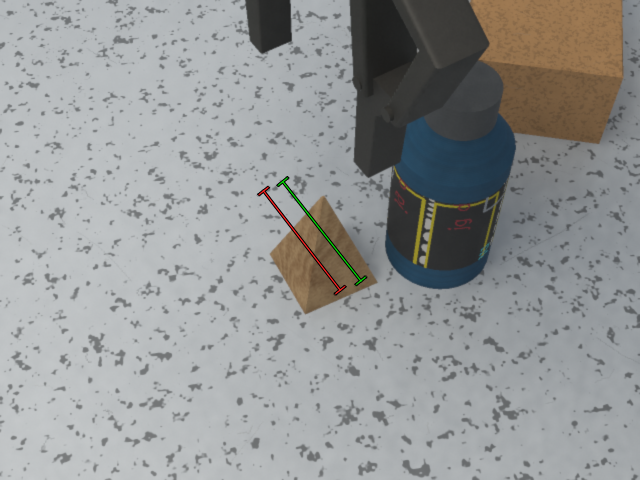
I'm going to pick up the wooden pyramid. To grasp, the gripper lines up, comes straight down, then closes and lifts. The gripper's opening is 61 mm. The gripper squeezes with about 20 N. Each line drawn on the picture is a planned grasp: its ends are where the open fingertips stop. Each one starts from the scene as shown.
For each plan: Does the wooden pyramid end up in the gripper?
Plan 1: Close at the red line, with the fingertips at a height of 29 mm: Yes.
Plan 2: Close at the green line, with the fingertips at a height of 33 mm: Yes.
